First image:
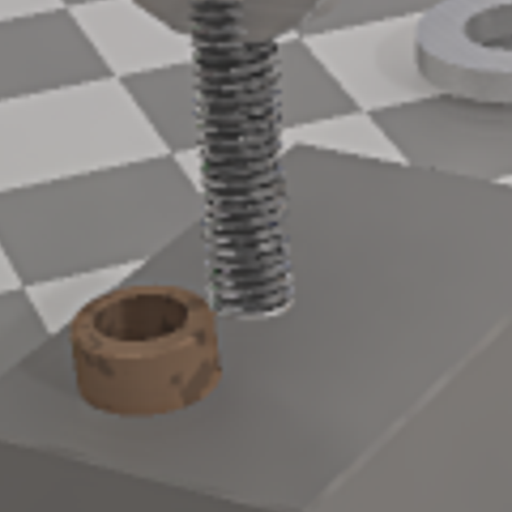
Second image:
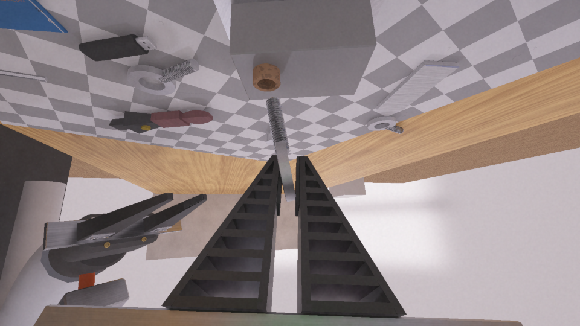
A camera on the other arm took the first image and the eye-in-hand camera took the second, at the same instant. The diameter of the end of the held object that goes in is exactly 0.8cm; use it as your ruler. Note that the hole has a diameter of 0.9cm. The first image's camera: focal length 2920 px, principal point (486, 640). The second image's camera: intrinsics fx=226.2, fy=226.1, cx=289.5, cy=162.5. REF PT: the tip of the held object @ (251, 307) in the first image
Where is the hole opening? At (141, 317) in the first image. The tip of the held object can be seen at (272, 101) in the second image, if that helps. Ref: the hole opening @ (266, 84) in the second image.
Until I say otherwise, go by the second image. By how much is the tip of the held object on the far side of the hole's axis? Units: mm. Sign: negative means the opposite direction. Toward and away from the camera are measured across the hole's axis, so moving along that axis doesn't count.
+11
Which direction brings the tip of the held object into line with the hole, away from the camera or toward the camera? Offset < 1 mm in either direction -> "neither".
Toward
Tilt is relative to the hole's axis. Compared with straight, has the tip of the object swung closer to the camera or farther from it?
farther
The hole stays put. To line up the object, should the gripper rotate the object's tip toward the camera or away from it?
Rotate the tip 4° toward the camera.
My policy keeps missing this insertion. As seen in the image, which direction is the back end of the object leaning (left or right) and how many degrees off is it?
Right, 8 degrees
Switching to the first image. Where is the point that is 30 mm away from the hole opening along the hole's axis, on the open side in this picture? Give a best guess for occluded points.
(99, 21)
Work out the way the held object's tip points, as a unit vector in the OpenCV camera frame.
[0.03, 0.89, 0.45]
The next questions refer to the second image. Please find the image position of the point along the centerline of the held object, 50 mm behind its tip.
(289, 191)
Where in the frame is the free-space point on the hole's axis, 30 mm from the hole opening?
(267, 142)
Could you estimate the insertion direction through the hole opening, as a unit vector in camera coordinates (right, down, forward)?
[-0.03, -0.97, 0.24]
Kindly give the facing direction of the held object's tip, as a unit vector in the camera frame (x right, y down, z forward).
[-0.18, -0.94, 0.29]
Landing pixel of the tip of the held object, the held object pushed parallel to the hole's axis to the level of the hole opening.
(272, 96)
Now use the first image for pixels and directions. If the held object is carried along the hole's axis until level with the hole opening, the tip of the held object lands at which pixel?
(254, 333)
